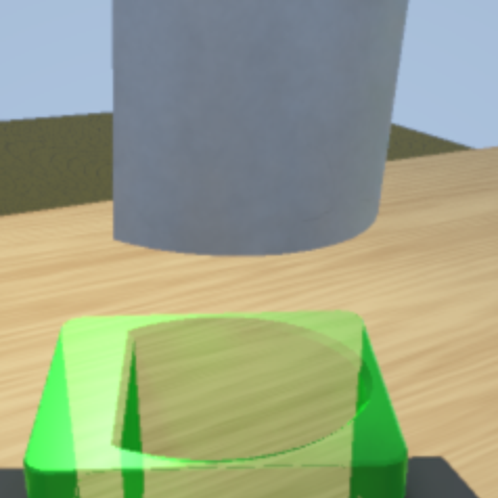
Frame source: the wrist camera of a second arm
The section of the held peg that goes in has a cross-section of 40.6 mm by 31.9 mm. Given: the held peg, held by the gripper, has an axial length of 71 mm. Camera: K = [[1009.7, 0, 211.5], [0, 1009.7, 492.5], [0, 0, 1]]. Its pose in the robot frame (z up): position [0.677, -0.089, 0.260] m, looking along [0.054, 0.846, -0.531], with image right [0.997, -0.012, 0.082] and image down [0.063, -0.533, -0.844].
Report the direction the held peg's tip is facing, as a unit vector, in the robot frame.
[0.03, 0.03, -1.00]
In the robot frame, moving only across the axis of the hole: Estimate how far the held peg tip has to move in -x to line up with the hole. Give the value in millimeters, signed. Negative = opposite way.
1
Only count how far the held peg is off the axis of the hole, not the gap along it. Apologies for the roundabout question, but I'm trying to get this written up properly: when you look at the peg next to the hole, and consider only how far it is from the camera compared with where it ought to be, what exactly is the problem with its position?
It's too far from the camera
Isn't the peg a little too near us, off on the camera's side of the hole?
No
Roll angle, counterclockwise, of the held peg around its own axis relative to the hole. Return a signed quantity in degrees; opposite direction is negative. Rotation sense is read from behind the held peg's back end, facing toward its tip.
1
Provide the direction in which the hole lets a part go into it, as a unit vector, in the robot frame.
[0.11, 0.01, -0.99]
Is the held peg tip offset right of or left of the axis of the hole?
Right
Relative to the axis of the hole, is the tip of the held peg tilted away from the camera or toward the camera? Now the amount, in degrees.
Away, 1°
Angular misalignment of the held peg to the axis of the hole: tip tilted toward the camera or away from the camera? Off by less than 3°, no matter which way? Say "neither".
neither
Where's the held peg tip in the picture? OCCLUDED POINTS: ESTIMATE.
(214, 196)
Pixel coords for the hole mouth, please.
(213, 378)
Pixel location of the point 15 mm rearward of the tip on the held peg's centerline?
(221, 68)
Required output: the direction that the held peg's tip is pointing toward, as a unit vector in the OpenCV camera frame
[-0.05, 0.83, 0.56]
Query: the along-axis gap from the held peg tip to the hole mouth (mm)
24 mm
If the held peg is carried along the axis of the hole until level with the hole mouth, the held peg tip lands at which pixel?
(218, 370)
